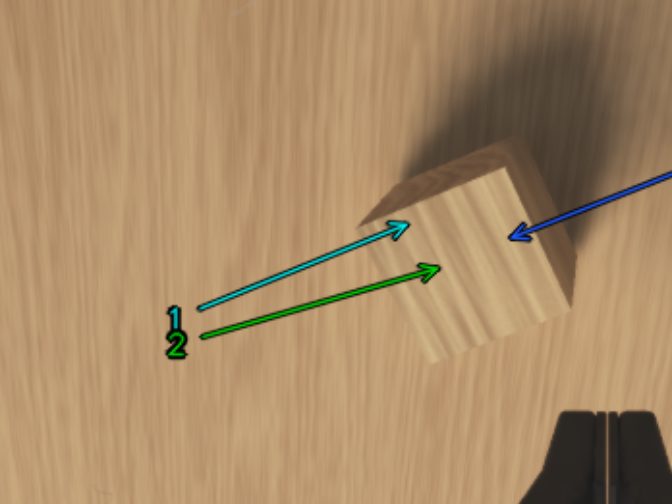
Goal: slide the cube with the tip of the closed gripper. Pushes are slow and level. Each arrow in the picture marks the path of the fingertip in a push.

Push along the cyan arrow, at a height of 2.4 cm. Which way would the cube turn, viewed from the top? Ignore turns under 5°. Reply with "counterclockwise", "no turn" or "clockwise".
clockwise

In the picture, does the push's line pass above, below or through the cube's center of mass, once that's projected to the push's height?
Above it

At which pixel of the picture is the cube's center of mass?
(477, 243)

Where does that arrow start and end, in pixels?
From (199, 308) to (406, 224)
